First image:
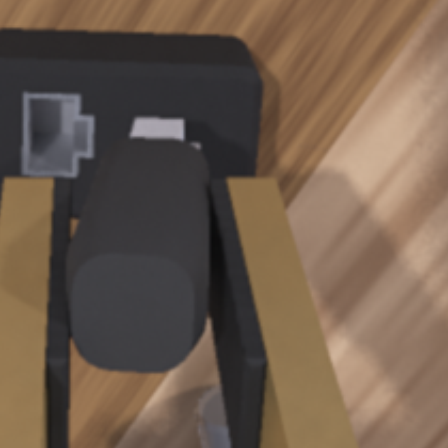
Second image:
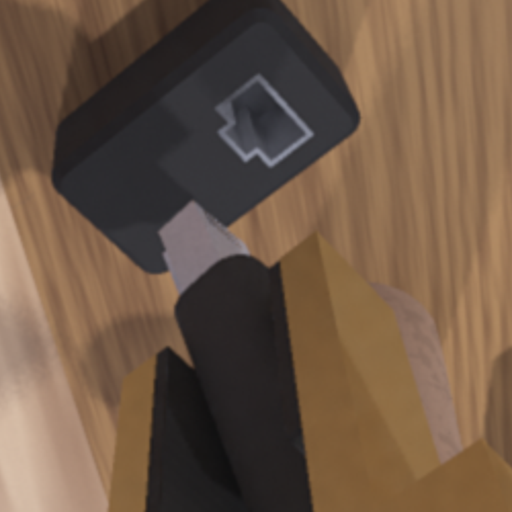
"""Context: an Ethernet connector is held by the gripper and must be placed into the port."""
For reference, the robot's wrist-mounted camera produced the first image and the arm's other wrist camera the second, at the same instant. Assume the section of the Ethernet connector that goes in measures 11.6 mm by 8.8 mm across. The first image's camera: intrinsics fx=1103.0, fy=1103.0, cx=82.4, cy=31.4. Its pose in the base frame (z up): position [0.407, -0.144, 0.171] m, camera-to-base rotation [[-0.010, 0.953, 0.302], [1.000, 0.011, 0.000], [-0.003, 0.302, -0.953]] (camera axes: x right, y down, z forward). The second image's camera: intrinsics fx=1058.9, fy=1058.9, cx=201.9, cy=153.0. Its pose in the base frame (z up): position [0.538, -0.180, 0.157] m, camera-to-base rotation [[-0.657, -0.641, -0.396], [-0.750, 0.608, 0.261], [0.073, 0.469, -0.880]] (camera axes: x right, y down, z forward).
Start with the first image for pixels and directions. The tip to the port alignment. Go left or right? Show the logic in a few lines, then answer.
Tip at (158, 159), port at (50, 135)
Gap along the axis ≈ 12.7 mm
Pushed straight in, it lands at (153, 124)
Its miss has a component of 103.1 px right
Scale that way ≈ 6.64 px/mm
Offset = 103.1 / 6.64 = 15.5 mm
Answer: Left
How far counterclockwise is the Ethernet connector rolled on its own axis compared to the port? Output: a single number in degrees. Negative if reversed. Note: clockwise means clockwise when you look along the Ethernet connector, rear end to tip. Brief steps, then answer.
Across its tip, its midline runs from (127, 158) to (190, 160)
Matched to the port, that would run from (127, 157) to (190, 161)
So it's rolled about 2° counterclockwise
Answer: +2
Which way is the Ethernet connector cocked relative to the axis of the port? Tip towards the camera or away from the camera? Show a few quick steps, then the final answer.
Tip at (158, 159)
50 mm back along its center line: (135, 295)
If it were straight, that would be at (191, 373)
The difference has a component of 74.5 px towards the camera
At about 9.12 px/mm, that's 74.5 / 9.12 = 8.2 mm
Its rear end leans asin(8.2 / 50) = 9° that way, so its tip points away from the camera
Answer: Away
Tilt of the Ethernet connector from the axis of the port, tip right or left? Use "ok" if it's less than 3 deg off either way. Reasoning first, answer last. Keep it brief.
Tip at (158, 159)
50 mm back along its center line: (135, 295)
If it were straight, that would be at (191, 373)
The difference has a component of 53.9 px left
At about 10.49 px/mm, that's 53.9 / 10.49 = 5.1 mm
Its rear end leans asin(5.1 / 50) = 6° that way, so its tip points right
Answer: Right
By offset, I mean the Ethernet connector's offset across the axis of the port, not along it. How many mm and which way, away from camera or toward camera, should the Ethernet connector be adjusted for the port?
1.2 mm away from the camera.
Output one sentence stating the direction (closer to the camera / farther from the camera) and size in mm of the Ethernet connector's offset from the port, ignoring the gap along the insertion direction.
The Ethernet connector is 1.2 mm closer to the camera.
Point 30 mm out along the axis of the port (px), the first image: (43, 229)
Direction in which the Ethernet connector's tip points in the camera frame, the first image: [0.11, -0.14, 0.98]
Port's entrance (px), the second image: (264, 121)
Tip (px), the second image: (201, 236)
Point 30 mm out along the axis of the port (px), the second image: (294, 228)
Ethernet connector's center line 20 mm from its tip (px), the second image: (242, 324)
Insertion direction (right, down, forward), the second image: [-0.07, -0.47, 0.88]
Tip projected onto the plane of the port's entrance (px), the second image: (195, 191)
